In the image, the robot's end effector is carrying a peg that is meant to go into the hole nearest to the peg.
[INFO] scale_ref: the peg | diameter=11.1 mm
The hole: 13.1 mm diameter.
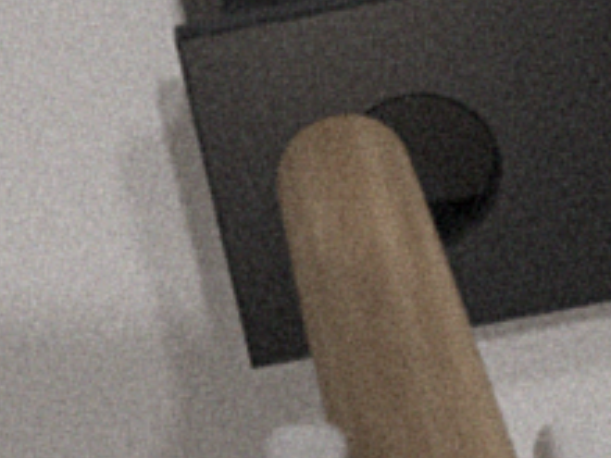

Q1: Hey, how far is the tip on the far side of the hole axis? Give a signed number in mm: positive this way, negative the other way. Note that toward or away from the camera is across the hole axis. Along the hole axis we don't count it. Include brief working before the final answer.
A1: Tip at (344, 179), hole at (417, 175)
Gap along the axis ≈ 0.4 mm
Pushed straight in, it lands at (344, 177)
Its miss has a component of 13.7 px nearer to the camera
Scale that way ≈ 11.41 px/mm
Offset = 13.7 / 11.41 = 1.2 mm
Final answer: -1.2
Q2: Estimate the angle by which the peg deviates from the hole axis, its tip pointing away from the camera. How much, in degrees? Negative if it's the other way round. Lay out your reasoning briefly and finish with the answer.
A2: If it were straight, the peg would be seen about 24° from end-on
It's seen about 25° from end-on
Its tail end leans 25 - 24 = 1° further from the camera, so its tip points nearer to the camera
Final answer: -1
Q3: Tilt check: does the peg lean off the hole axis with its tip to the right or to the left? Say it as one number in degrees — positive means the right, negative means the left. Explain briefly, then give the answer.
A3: Tip at (344, 179)
30 mm back along its center line: (395, 360)
If it were straight, that would be at (373, 360)
The difference has a component of 21.4 px to the right
At about 14.67 px/mm, that's 21.4 / 14.67 = 1.5 mm
Its tail end leans asin(1.5 / 30) = 3° that way, so its tip points to the left
Final answer: -3
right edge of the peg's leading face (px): (410, 164)
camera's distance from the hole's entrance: 15.4 cm
